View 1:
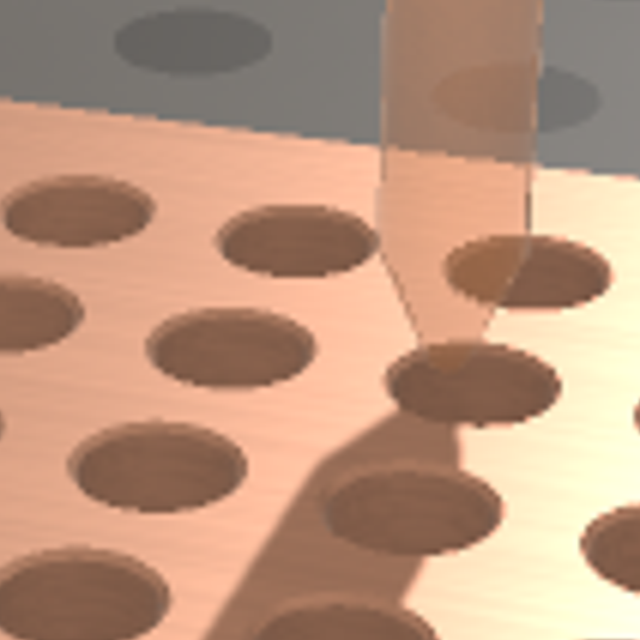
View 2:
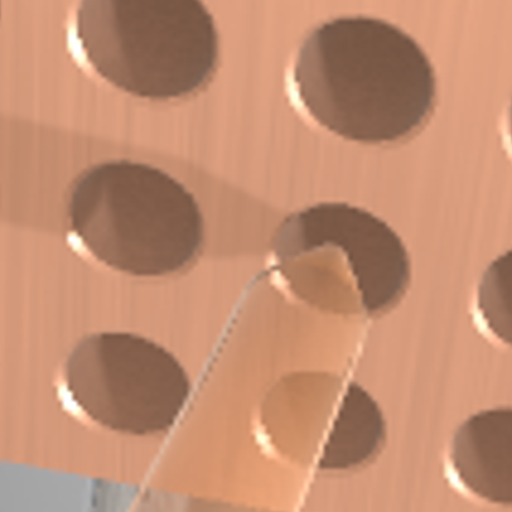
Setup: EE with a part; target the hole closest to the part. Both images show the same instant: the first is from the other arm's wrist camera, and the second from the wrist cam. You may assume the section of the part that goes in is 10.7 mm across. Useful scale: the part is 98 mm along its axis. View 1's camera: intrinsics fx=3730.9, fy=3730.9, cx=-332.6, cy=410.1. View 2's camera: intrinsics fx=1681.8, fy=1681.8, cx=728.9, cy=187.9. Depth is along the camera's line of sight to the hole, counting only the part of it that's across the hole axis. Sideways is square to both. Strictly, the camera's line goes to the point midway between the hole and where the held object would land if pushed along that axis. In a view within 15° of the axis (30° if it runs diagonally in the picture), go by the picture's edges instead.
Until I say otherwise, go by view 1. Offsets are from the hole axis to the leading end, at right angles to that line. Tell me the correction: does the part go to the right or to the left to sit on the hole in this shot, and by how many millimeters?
To the right, 1.9 millimeters
